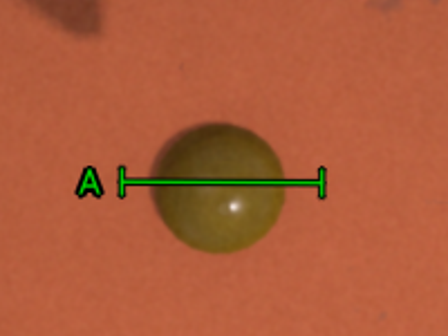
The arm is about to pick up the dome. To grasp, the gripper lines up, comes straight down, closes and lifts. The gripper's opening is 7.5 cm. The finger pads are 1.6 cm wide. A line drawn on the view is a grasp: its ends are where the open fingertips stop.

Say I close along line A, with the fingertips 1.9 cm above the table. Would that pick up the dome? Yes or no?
No
